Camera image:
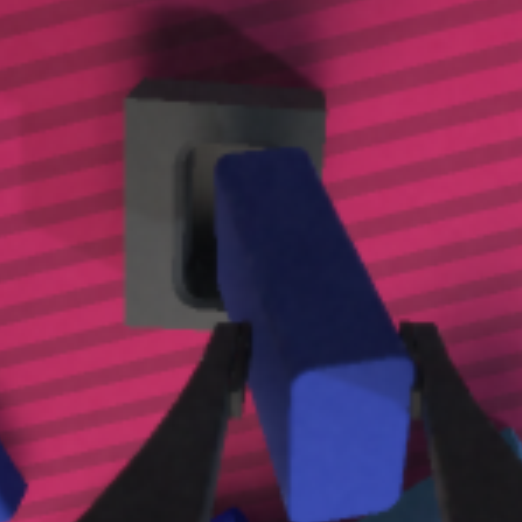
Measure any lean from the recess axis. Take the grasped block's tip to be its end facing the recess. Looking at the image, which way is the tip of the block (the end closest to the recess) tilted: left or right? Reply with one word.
left
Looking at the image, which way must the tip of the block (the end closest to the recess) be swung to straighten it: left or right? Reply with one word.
right
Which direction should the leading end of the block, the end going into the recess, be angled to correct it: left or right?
right
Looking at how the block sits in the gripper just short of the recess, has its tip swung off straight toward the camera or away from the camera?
Its tip has swung 14° toward the camera.
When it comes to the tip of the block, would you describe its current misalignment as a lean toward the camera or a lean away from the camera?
Toward
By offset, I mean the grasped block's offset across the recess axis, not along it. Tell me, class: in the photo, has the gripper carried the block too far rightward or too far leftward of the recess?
It has carried it too far rightward.
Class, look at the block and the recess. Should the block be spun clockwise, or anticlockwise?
clockwise
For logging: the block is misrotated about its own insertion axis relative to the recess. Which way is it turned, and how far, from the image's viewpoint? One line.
counterclockwise 4 degrees
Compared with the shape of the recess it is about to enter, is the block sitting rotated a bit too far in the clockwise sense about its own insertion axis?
No
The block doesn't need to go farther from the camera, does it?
Yes, it does.
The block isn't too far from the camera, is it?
No, it isn't.
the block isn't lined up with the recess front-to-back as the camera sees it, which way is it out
forward, toward the camera
